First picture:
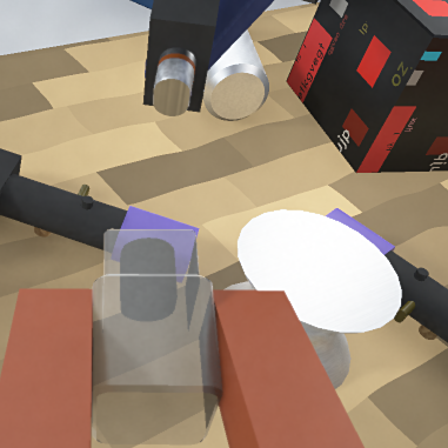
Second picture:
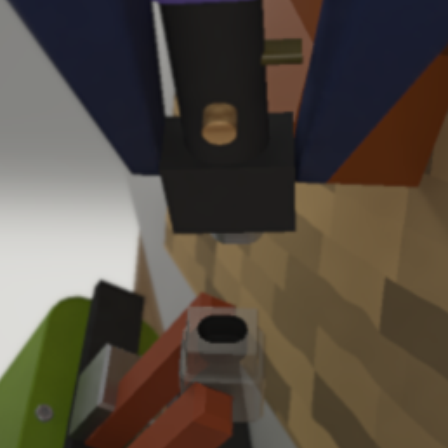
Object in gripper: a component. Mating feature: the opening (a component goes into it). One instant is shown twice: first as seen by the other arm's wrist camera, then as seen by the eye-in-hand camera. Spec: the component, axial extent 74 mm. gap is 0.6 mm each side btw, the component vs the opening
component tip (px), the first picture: (171, 98)
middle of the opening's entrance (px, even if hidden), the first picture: (146, 260)
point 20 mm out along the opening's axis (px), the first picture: (142, 154)
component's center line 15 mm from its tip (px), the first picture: (182, 36)
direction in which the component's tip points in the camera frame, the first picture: [-0.19, 0.87, -0.46]
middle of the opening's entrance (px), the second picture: (222, 328)
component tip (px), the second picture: (237, 229)
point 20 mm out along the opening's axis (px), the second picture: (222, 265)
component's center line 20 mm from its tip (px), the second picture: (229, 158)
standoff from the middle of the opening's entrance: 36 mm
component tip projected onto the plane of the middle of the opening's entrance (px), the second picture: (236, 351)
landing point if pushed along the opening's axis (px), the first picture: (183, 272)
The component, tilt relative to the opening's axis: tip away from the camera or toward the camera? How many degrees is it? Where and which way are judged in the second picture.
10.1° away
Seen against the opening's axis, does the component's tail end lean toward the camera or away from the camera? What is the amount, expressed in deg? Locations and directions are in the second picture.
10.1° toward
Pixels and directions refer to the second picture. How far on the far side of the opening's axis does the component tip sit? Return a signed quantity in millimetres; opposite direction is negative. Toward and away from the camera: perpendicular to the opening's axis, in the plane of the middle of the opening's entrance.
-6
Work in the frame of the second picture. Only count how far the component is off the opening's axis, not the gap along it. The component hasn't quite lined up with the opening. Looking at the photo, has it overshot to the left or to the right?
It has overshot to the right.
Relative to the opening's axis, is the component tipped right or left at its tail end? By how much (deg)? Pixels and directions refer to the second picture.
4.3° left
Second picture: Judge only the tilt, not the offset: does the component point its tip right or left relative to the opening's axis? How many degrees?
4.3° right
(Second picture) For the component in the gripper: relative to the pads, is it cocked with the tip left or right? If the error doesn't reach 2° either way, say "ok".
right
